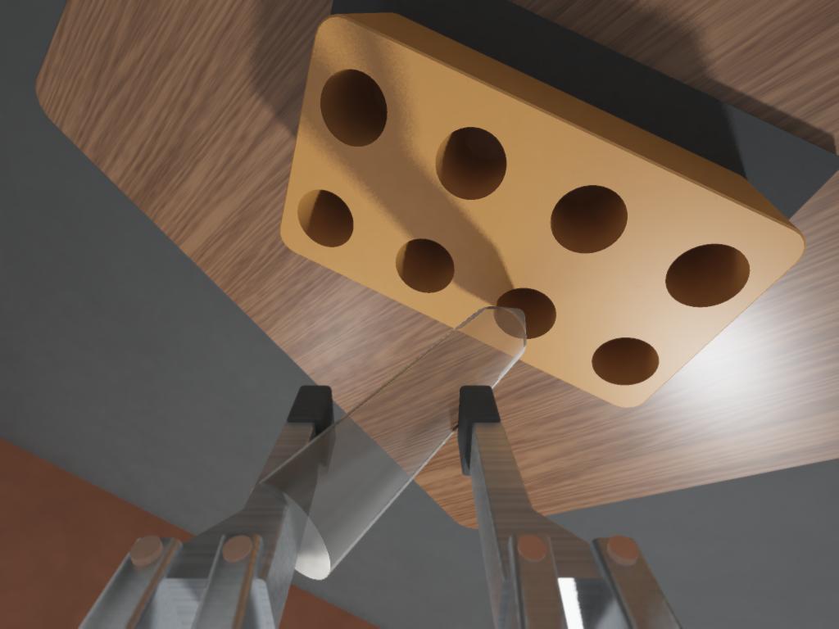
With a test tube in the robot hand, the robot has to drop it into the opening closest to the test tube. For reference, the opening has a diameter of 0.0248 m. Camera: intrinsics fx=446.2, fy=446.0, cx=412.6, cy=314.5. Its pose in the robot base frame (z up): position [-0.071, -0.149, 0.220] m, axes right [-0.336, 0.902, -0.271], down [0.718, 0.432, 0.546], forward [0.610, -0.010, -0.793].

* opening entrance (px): (524, 314)
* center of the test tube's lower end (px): (518, 315)
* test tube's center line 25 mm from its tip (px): (491, 340)
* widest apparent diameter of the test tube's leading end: 14 px
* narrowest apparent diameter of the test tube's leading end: 12 px
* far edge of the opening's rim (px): (520, 338)
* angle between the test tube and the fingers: 34°
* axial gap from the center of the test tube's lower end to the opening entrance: 1.1 mm
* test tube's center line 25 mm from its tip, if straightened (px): (512, 353)
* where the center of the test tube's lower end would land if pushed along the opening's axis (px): (518, 313)
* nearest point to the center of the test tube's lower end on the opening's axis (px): (524, 315)

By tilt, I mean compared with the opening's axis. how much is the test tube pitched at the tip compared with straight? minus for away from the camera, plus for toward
-8°

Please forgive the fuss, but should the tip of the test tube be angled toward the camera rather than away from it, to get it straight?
Yes

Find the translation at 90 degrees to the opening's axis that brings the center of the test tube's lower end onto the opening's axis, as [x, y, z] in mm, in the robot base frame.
[-0.9, 2.2, 0.0]

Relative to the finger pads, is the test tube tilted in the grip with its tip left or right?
right

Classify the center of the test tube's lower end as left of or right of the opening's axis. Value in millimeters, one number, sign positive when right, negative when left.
-2.4

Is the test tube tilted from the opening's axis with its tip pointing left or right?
right

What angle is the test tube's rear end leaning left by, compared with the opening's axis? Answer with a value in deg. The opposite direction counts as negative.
18

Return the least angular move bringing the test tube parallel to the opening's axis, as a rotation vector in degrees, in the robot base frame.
[-20, 0, 0]

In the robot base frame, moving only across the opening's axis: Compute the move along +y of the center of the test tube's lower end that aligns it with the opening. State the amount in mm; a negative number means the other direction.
2.2
